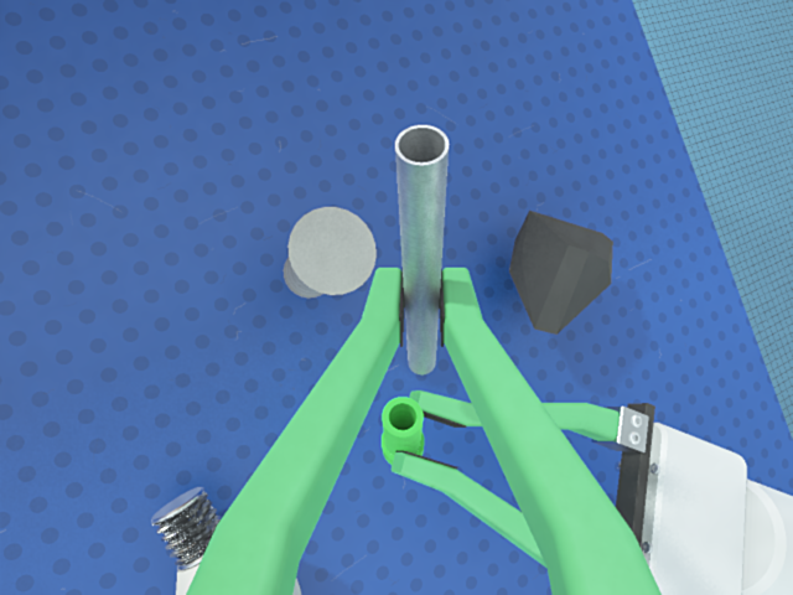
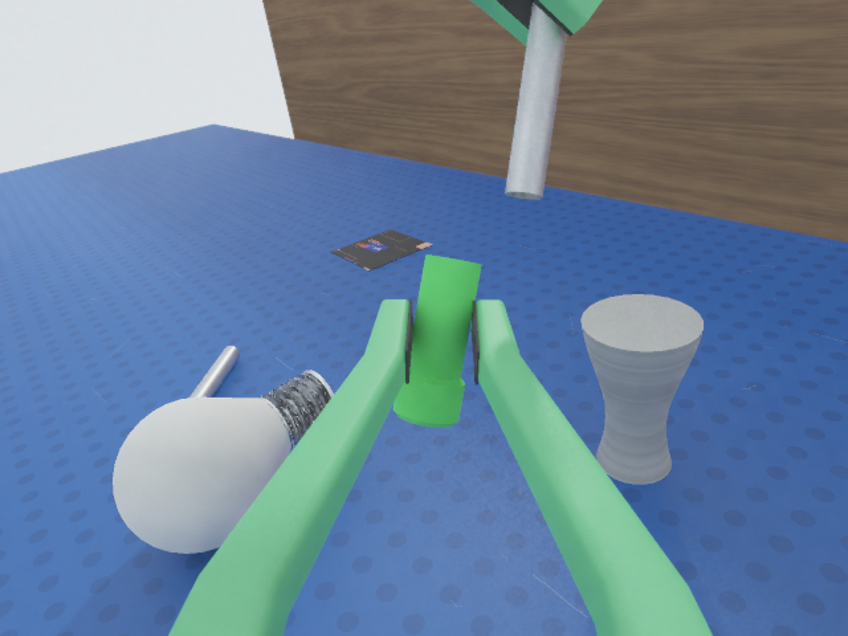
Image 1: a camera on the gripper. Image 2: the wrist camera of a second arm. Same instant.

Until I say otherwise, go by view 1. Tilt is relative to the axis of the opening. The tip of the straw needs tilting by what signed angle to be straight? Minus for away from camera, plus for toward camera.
+2°
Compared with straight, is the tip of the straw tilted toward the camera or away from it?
The tip is tilted 2° away from the camera.
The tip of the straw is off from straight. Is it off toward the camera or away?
away
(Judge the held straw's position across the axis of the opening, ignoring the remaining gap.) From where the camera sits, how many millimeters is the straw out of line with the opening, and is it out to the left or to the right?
6 mm, to the right
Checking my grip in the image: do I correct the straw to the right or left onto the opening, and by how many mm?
Left, 6 mm
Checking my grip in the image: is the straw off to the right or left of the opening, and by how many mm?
Right, 6 mm
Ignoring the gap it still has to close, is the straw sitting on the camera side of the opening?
No
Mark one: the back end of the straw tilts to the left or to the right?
left
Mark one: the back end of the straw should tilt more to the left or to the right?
right
